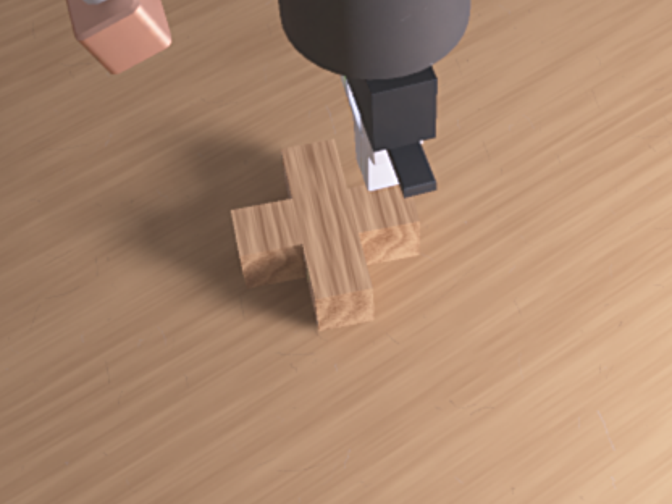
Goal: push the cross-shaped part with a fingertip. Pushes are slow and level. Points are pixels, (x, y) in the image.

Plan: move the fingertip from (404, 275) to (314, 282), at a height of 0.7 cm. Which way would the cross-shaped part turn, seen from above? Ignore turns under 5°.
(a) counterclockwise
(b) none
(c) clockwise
c
